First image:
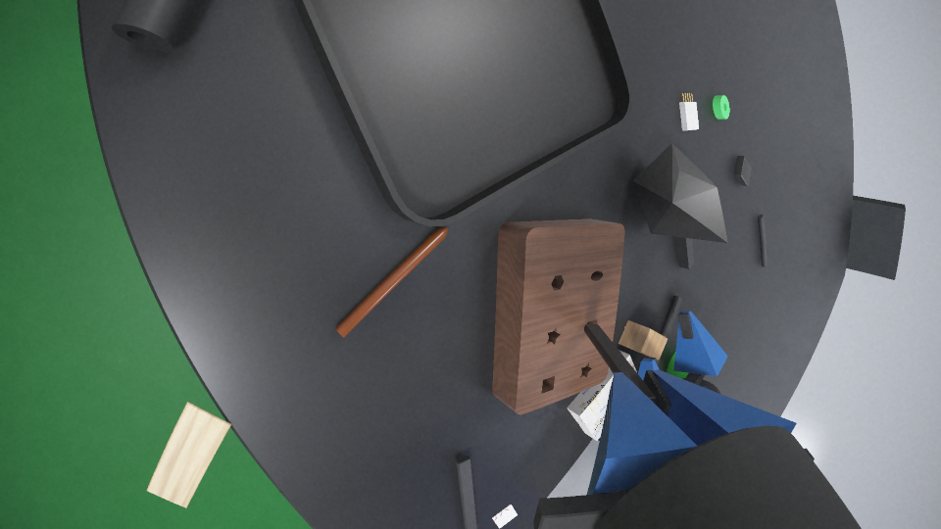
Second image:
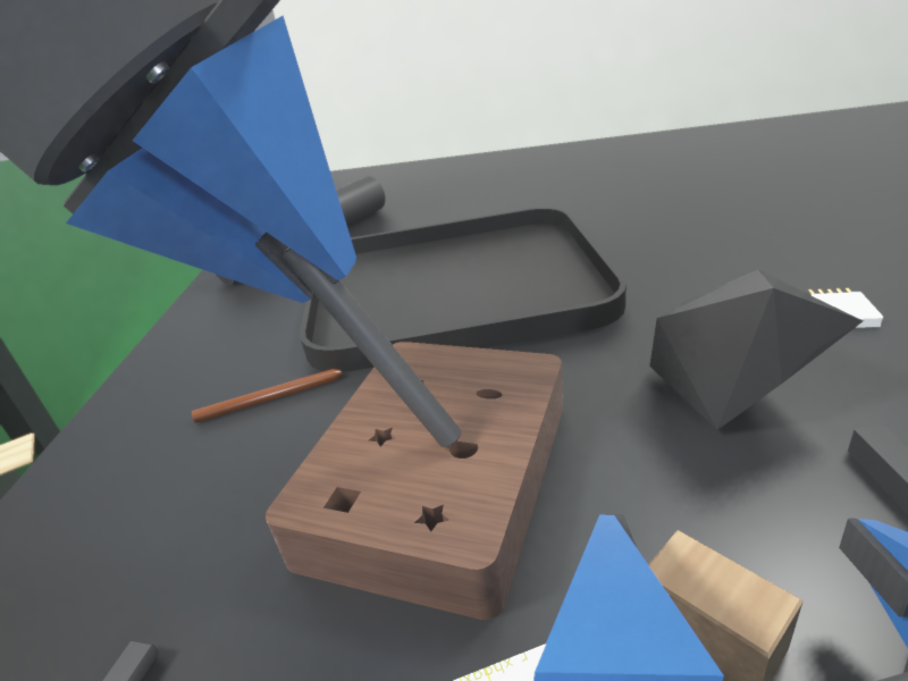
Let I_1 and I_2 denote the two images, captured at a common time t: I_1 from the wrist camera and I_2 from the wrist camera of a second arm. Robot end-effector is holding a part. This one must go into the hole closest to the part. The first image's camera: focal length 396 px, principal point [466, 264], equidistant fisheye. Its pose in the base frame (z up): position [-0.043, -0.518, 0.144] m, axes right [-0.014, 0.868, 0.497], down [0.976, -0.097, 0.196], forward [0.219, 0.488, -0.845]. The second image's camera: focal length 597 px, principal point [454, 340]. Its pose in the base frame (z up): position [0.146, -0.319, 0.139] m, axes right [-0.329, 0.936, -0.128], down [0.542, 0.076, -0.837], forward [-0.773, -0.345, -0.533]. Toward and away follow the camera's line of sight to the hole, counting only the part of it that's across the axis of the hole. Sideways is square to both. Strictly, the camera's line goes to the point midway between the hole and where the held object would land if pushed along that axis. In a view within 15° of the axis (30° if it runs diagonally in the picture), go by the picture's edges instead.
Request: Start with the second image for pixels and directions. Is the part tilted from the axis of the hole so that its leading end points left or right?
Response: Right
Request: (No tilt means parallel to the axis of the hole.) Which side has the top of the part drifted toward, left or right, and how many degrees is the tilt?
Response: Left, 27°
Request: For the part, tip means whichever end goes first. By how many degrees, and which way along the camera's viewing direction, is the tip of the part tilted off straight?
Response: 14° toward the camera
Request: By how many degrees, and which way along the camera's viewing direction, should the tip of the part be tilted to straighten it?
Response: 14° away from the camera
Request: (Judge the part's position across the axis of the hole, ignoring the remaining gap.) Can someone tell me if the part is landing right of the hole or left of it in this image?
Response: It's landing left of it.
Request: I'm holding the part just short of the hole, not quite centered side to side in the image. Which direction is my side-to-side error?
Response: Leftward.
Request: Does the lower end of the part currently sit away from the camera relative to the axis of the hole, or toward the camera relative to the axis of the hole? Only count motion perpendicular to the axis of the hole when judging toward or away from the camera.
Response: Away
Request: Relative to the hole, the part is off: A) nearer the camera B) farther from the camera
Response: B
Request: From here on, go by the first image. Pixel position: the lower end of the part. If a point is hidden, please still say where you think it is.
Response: [591, 327]
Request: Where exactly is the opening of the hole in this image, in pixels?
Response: [591, 325]
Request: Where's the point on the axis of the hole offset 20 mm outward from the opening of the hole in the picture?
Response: [622, 338]
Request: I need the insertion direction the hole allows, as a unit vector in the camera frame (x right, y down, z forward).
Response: [-0.50, -0.20, 0.85]
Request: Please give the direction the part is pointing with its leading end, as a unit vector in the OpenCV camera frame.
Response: [0.01, -0.22, 0.97]
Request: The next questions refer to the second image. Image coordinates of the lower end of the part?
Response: [451, 438]
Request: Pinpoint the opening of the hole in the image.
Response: [463, 448]
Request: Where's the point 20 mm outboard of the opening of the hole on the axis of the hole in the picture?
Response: [455, 393]
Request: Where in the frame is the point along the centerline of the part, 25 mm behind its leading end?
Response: [399, 374]
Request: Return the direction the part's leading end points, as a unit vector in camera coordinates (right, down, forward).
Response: [0.58, 0.76, 0.29]
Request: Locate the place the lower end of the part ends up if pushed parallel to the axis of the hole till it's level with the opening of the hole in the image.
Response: [452, 445]
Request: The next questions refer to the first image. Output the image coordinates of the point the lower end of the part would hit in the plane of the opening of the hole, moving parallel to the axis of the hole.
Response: [587, 326]
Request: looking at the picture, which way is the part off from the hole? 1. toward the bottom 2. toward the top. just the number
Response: 1
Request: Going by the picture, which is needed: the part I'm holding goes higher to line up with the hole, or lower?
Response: higher
